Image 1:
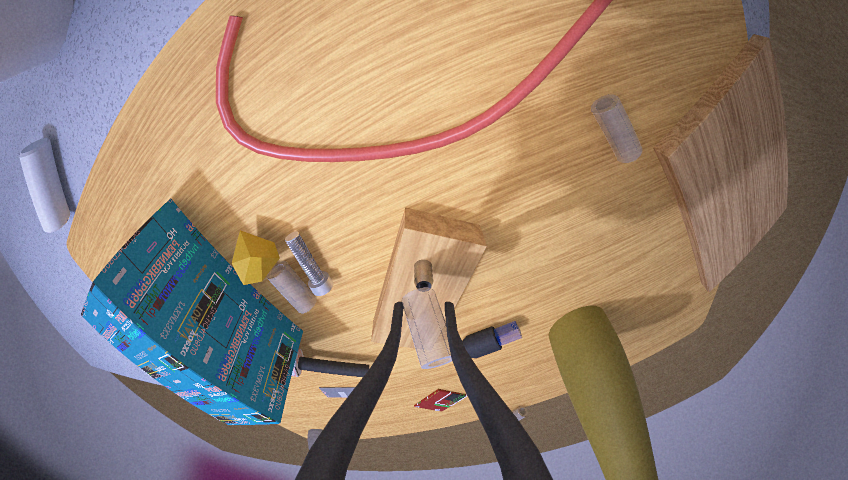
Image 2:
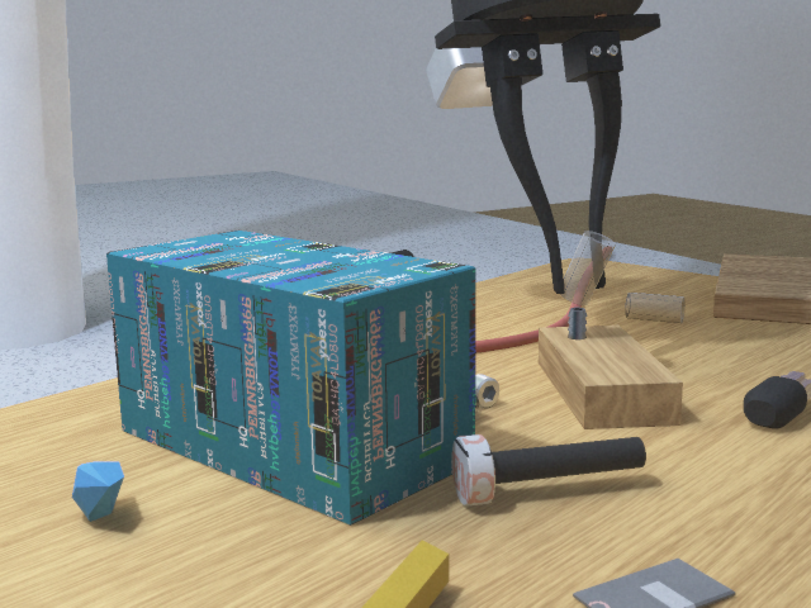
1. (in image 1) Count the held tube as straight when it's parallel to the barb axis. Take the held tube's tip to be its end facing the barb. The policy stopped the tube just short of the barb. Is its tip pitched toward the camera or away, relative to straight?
Its tip is pitched toward the camera.

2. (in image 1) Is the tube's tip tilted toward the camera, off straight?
Yes.

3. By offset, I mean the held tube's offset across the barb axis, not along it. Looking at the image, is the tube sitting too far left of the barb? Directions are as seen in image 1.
Yes

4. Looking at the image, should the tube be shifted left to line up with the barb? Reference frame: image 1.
No

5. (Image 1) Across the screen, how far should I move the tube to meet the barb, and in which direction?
2.5 mm to the right

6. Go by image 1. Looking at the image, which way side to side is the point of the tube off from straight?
Left

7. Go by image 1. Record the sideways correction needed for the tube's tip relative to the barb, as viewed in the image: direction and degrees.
Right, 14°
